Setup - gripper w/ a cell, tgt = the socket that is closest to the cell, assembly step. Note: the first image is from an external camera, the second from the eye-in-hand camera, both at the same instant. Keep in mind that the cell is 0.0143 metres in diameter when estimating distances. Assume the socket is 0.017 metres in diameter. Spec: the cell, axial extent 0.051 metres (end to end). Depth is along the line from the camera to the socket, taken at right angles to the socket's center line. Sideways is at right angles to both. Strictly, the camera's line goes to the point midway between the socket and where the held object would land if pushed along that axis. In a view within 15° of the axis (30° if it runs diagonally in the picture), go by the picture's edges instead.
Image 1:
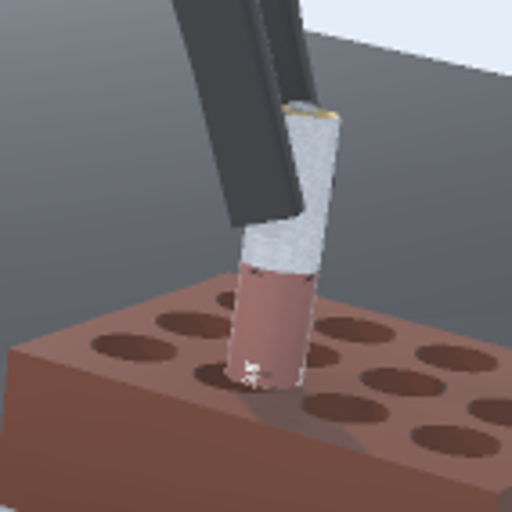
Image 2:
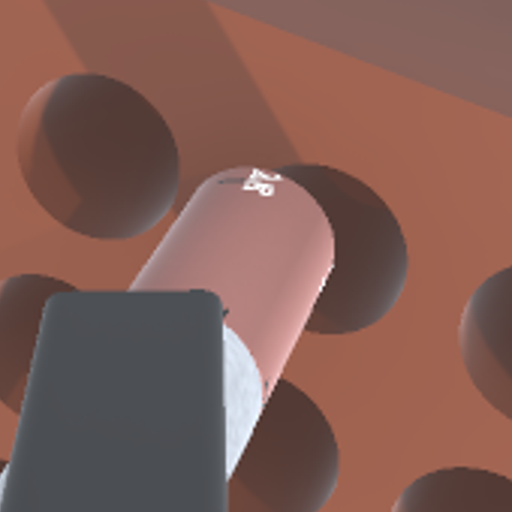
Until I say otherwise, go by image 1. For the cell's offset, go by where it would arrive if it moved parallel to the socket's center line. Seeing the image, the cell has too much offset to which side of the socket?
The right

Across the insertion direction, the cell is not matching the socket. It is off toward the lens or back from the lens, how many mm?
Toward the lens, 2.2 mm.

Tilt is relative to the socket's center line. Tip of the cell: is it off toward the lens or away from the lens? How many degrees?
Toward the lens, 5°
